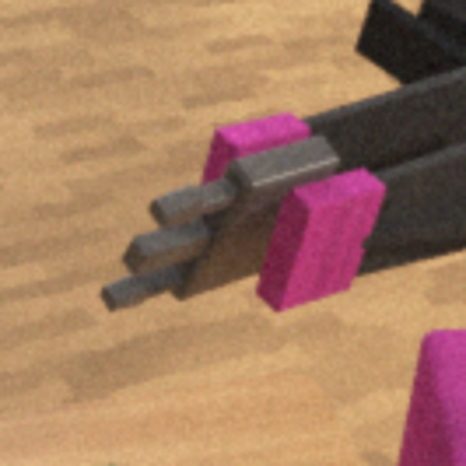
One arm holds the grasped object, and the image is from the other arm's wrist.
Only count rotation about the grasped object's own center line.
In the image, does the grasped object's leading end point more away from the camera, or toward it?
toward
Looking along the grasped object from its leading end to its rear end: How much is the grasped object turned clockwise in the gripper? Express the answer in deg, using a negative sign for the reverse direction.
18
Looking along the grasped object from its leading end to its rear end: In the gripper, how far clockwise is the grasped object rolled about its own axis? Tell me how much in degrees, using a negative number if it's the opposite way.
18
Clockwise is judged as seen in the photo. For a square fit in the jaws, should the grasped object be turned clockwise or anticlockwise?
anticlockwise
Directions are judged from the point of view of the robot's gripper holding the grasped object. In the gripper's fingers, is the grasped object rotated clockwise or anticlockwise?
anticlockwise
